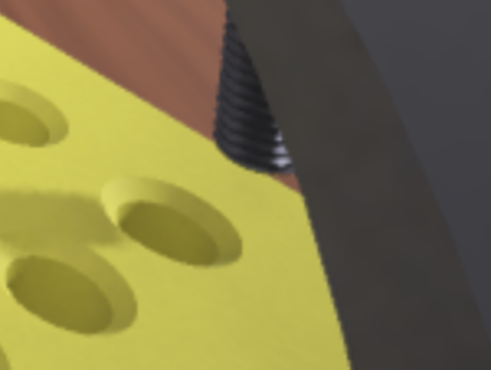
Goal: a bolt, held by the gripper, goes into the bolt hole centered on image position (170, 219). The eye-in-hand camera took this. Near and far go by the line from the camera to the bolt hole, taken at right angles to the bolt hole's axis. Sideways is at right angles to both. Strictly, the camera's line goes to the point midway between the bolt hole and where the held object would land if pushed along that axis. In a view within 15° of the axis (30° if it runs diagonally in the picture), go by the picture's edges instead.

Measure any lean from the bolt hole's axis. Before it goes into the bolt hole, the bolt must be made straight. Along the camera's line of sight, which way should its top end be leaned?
Away from the camera
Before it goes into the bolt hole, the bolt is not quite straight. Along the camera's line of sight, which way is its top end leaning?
Toward the camera
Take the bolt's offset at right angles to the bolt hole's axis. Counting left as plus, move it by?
4.0 mm
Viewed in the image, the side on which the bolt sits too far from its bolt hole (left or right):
Right
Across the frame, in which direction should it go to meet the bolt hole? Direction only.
left
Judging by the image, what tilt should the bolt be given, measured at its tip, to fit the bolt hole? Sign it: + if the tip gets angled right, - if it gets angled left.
-7°
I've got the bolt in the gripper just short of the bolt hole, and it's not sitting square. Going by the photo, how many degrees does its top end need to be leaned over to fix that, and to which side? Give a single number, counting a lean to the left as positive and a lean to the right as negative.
-7°
